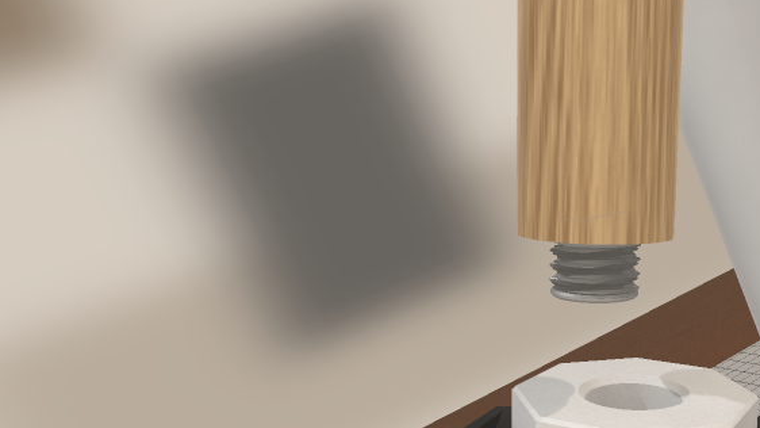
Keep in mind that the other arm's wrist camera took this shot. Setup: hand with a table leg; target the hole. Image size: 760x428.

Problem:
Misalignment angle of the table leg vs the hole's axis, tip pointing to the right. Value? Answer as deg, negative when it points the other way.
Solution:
0
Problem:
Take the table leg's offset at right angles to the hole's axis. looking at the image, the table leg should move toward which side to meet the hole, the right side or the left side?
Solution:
the right side
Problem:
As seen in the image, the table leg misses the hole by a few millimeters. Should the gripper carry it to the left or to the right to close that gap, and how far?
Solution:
To the right, 7 mm
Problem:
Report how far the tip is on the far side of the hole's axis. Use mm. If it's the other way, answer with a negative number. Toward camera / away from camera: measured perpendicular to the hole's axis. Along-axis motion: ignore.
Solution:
7
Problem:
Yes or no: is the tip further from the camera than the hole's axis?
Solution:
yes
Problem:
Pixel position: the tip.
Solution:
[594, 295]
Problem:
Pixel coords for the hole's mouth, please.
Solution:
[633, 391]
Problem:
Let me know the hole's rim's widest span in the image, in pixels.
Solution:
97
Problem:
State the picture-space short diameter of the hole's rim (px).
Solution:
31
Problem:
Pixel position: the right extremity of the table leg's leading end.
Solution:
[635, 296]
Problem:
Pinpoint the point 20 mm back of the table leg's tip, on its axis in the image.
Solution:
[597, 179]
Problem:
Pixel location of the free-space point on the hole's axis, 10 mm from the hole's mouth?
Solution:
[635, 333]
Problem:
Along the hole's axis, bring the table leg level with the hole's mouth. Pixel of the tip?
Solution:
[592, 378]
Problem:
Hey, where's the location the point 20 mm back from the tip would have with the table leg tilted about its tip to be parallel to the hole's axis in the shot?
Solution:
[597, 179]
